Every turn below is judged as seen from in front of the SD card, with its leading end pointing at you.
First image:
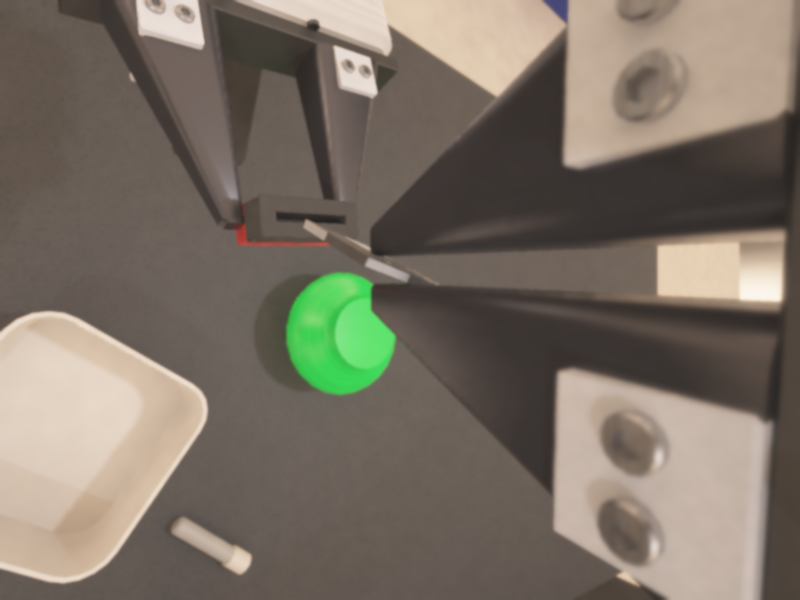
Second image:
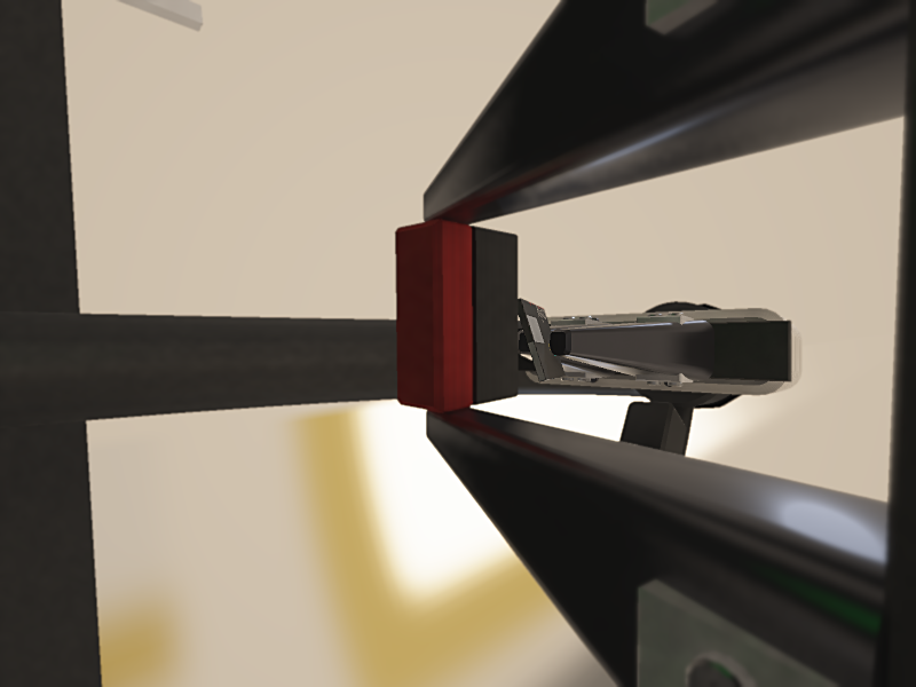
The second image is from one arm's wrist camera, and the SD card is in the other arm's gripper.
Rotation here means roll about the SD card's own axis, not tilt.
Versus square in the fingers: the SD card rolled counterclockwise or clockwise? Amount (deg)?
18° counterclockwise
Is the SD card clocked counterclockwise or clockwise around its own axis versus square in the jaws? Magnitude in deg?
18° counterclockwise
